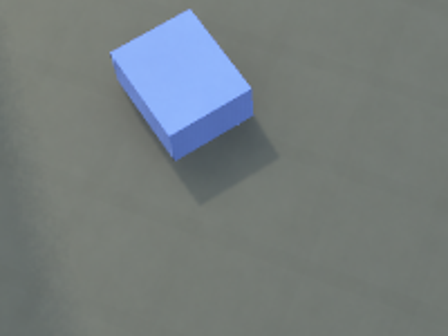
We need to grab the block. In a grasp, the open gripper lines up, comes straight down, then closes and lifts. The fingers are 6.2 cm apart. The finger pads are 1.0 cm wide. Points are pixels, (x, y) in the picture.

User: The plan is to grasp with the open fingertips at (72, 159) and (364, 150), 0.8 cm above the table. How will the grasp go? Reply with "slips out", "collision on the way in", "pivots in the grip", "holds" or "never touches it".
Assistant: slips out
